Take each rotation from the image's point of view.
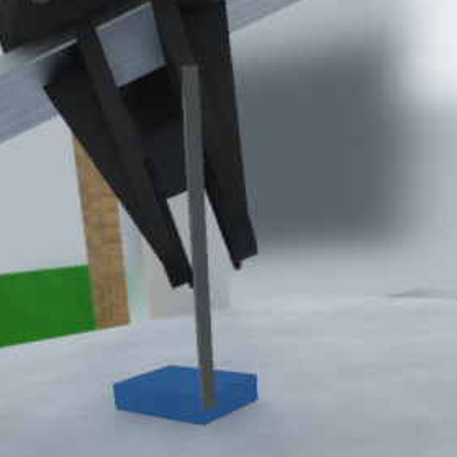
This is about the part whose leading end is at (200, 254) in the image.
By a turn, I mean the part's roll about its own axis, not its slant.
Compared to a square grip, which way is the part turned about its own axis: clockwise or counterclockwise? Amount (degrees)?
17.0° clockwise
